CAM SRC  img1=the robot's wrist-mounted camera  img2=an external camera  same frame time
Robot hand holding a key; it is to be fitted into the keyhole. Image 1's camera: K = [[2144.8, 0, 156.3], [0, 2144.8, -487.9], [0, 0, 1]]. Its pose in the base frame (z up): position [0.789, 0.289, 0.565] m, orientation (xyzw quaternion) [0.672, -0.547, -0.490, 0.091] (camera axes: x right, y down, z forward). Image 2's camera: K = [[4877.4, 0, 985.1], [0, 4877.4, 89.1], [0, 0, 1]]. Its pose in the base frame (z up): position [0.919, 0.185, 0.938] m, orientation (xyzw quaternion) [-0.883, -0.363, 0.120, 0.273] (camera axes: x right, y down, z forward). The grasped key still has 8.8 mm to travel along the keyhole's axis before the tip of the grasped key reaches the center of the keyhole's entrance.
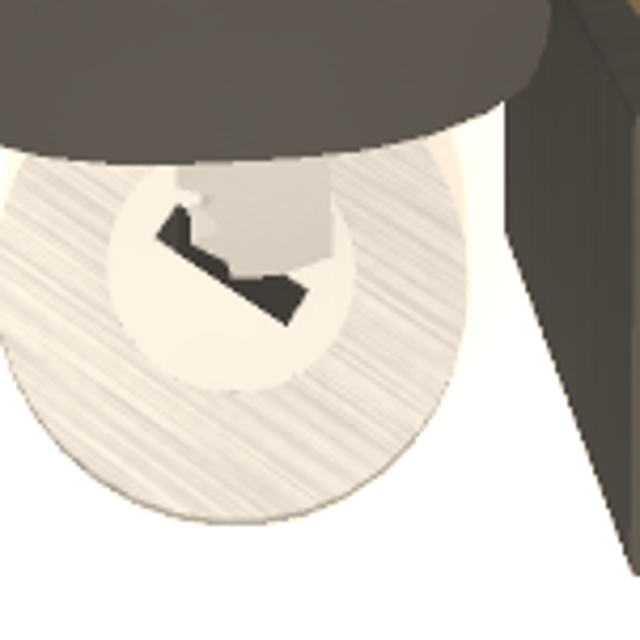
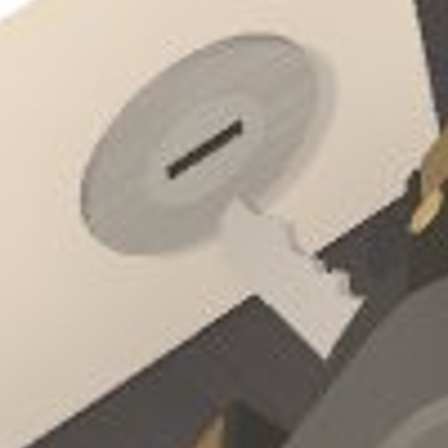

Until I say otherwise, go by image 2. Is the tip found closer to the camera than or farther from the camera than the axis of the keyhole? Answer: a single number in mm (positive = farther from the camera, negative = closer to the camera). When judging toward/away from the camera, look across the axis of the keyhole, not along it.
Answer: -2
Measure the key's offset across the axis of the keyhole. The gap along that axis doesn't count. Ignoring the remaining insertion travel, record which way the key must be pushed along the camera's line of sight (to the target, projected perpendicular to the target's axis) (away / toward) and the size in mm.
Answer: Away, 2 mm
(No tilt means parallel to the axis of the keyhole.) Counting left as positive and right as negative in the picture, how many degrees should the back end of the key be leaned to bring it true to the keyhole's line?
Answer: 4°
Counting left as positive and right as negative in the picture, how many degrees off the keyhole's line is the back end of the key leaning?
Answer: -4°
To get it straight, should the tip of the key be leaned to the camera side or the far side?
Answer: Lean it 3° to the camera side.
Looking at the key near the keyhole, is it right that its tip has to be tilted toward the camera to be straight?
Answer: Yes
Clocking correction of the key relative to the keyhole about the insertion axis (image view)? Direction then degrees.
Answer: CW 35 deg
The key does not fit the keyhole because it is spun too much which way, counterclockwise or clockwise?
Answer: counterclockwise
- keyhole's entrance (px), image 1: [231, 264]
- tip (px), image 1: [254, 259]
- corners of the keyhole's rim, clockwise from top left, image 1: [177, 203], [309, 290], [286, 327], [153, 238]
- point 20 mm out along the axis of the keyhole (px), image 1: [239, 135]
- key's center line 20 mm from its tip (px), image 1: [235, 132]
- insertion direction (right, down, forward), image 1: [0.00, 0.61, 0.79]
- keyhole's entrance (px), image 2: [204, 149]
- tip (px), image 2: [233, 209]
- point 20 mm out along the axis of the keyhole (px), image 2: [319, 276]
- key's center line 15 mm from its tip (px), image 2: [324, 295]
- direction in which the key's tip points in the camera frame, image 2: [-0.67, -0.56, 0.48]
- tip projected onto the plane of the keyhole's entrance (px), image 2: [183, 153]
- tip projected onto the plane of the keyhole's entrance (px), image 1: [249, 309]
